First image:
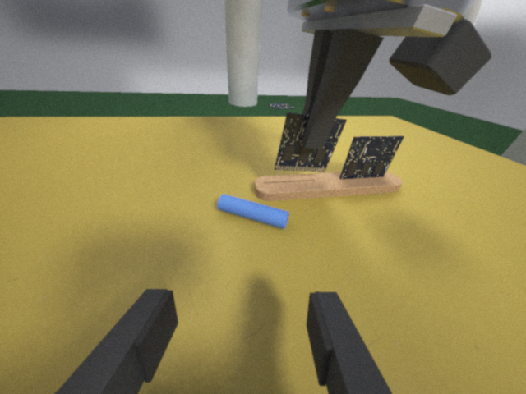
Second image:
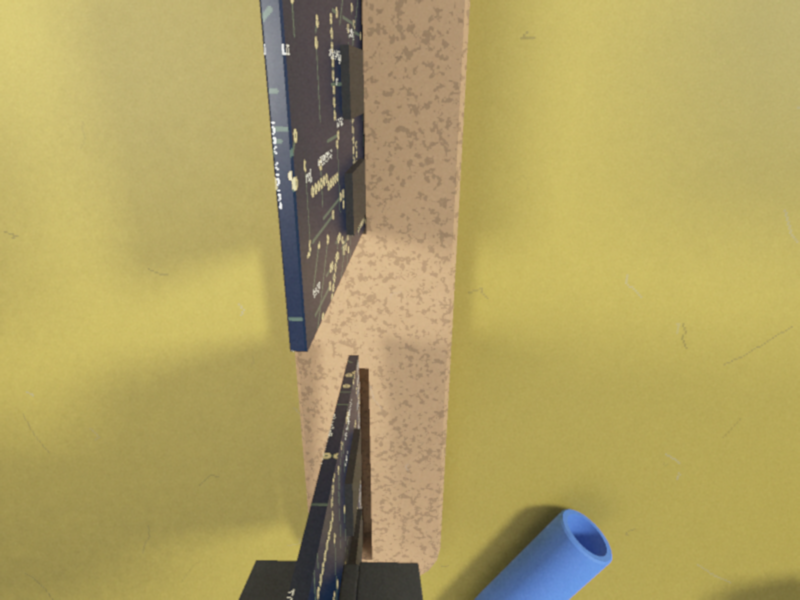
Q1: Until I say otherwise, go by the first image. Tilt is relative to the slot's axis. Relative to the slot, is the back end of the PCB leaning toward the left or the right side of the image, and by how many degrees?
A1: Toward the right side, 6 degrees
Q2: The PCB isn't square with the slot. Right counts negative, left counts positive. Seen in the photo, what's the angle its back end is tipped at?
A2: -6°
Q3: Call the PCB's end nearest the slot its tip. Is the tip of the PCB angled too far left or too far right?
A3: Too far left
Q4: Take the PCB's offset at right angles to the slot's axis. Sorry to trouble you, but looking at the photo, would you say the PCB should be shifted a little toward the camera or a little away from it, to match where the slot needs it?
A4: toward
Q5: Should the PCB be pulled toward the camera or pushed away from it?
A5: pulled
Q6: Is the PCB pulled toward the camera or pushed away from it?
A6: pushed
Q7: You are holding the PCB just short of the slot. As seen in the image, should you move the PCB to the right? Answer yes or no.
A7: No
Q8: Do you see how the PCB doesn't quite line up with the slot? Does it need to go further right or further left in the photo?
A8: It needs to go further left.
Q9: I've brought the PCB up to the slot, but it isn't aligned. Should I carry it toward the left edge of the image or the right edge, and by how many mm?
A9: The left edge, 7.6 mm
